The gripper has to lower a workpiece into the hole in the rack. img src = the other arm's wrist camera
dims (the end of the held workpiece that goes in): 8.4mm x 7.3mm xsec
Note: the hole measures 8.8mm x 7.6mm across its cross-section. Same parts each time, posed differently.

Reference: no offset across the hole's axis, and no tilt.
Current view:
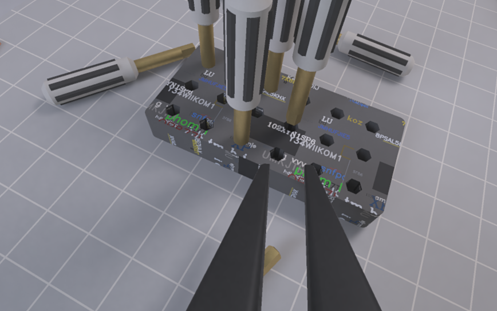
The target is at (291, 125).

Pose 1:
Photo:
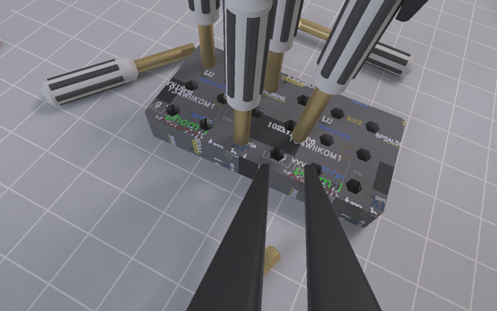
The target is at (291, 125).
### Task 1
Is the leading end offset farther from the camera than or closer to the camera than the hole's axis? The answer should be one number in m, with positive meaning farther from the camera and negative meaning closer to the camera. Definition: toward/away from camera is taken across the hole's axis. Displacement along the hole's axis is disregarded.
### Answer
-0.0073
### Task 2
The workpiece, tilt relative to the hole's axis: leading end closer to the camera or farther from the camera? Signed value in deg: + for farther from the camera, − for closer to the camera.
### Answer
-3
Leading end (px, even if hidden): (298, 137)
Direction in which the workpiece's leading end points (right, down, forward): [-0.20, 0.51, 0.83]

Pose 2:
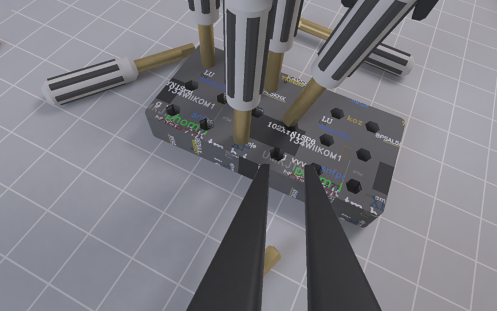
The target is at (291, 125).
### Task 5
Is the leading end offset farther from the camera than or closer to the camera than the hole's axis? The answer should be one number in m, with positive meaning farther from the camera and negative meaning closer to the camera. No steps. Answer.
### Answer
0.0017
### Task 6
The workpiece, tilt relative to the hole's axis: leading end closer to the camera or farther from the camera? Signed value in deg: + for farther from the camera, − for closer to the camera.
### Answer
3
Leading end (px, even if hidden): (288, 120)
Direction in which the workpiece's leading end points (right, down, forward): [-0.29, 0.39, 0.87]

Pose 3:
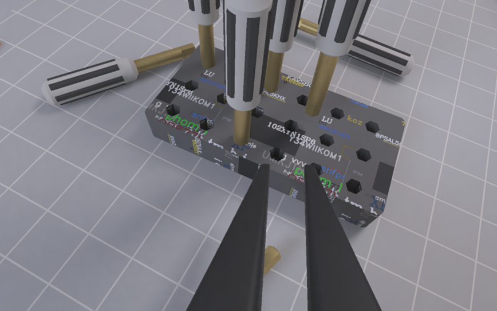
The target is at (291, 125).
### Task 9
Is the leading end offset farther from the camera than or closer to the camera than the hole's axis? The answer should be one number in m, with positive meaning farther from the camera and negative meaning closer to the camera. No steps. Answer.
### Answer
0.0048
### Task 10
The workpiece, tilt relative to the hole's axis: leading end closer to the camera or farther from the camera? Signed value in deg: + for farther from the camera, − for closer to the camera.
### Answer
-2
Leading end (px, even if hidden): (311, 111)
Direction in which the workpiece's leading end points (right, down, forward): [-0.06, 0.55, 0.83]

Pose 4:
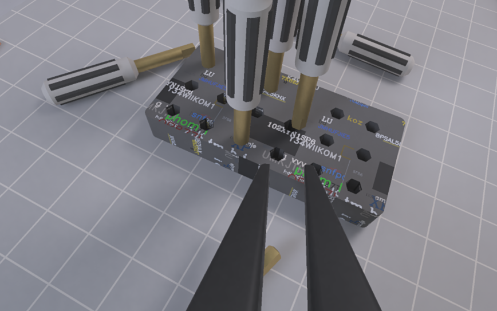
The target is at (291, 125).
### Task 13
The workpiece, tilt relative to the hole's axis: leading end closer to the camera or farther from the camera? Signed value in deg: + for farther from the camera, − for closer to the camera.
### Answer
0
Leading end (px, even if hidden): (298, 124)
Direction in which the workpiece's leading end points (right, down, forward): [-0.03, 0.53, 0.85]
